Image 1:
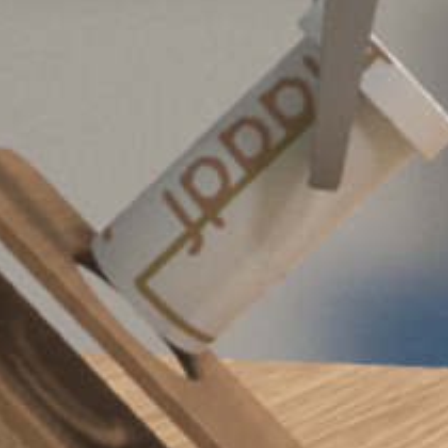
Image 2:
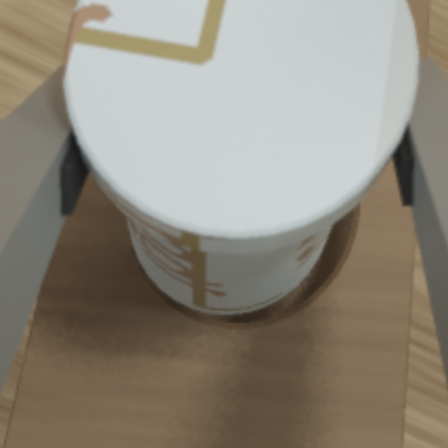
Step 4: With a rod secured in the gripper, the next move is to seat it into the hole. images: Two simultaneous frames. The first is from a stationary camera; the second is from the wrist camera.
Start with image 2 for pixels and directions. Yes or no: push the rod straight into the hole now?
No. Swing the rod's back end 3 degrees left, pivoting on its tip. Move the rod 1.8 mm right and 1.2 mm up in the image. Then guide it straight in.
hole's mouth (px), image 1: (139, 313)
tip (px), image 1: (148, 295)
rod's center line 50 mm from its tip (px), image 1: (331, 120)
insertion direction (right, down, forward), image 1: [-0.72, 0.70, 0.01]
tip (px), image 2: (231, 203)
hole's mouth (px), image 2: (244, 201)
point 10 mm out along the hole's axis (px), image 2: (243, 185)
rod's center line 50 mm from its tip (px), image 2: (240, 100)
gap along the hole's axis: 3.4 mm
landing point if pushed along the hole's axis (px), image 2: (232, 209)
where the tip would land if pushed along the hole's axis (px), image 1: (135, 307)
